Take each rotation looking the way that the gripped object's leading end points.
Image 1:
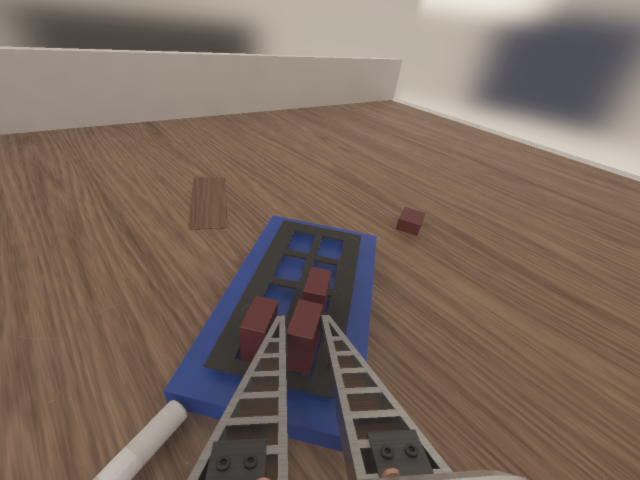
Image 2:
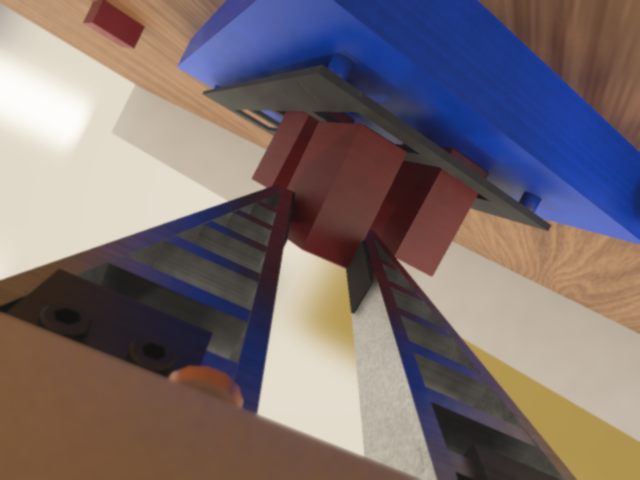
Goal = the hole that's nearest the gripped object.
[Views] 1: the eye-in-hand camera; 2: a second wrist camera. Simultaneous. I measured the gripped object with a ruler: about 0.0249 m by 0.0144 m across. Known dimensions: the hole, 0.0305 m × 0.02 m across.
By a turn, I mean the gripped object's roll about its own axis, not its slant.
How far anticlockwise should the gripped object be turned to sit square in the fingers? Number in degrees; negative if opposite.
18
